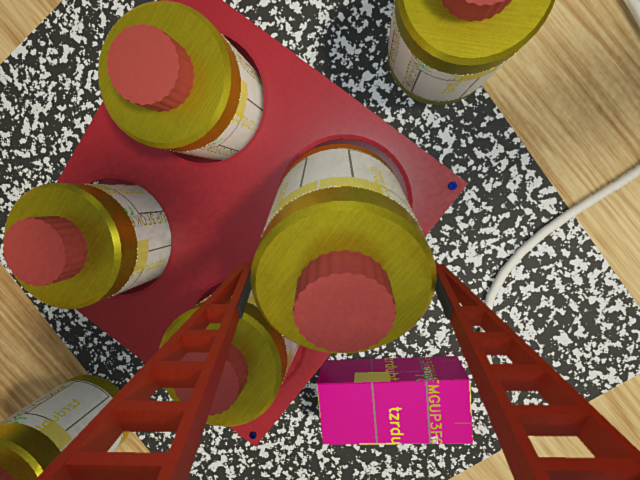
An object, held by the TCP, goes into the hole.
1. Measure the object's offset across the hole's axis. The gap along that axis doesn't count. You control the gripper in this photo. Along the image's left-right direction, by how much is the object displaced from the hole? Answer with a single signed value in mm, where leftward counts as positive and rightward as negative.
+1.2 mm
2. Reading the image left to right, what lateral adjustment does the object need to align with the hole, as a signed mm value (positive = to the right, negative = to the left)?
+1.2 mm
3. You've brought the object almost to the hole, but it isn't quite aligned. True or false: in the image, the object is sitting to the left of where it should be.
True
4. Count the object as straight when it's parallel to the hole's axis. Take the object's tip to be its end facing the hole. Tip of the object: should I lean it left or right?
Right.
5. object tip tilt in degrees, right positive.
-5.4
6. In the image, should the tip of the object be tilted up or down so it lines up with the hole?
down
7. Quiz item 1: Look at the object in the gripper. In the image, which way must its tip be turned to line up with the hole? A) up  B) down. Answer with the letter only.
B
